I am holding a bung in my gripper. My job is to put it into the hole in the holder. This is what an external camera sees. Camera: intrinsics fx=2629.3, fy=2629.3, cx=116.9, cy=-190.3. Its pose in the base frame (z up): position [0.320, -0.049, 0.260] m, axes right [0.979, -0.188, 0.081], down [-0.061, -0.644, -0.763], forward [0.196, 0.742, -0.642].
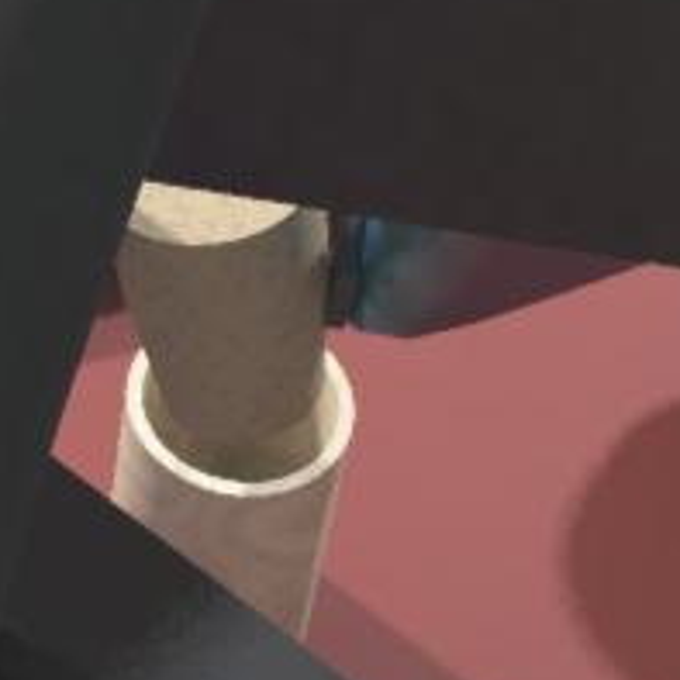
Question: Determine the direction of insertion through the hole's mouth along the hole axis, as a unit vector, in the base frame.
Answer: [0.00, 0.00, -1.00]

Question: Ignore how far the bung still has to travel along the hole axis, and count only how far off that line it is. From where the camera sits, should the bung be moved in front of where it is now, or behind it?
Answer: behind

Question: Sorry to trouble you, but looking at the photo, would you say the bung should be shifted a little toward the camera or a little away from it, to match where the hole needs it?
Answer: away

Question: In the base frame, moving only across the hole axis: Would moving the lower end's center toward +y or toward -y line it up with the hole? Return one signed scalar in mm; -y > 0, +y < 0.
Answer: -6

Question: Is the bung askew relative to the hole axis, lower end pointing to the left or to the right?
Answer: Right

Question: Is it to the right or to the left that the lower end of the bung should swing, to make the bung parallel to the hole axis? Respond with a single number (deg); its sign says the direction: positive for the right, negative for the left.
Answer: -13

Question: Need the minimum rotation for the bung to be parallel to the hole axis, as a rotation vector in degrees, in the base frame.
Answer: [6, 11, 0]

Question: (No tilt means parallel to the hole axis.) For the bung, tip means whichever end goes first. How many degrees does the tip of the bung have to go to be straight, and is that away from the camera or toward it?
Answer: 2°, away from the camera

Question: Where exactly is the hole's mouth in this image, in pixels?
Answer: [240, 399]

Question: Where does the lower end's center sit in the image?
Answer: [242, 378]

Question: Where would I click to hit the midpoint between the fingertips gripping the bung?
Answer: [209, 275]

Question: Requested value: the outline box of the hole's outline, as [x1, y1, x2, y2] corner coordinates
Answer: [141, 320, 338, 483]

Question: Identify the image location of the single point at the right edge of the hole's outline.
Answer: [338, 418]

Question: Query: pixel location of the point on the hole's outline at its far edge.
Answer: [253, 322]

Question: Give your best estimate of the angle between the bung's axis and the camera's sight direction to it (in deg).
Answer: 42°

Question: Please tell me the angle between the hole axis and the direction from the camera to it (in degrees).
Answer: 38°

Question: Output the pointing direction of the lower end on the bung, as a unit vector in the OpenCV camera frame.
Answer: [0.13, 0.80, 0.58]

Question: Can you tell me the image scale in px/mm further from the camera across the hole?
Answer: 7.7

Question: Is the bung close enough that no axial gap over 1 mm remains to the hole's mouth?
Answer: No

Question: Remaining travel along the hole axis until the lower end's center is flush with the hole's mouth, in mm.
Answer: 12 mm

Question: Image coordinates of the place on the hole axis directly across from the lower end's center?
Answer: [253, 327]

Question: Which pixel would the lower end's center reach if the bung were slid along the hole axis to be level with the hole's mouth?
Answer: [229, 450]
